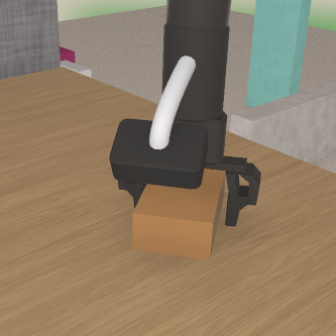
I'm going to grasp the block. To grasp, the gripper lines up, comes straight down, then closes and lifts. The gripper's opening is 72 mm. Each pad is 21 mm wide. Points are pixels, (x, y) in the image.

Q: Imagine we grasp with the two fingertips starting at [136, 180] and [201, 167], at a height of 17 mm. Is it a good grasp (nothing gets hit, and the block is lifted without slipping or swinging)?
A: No
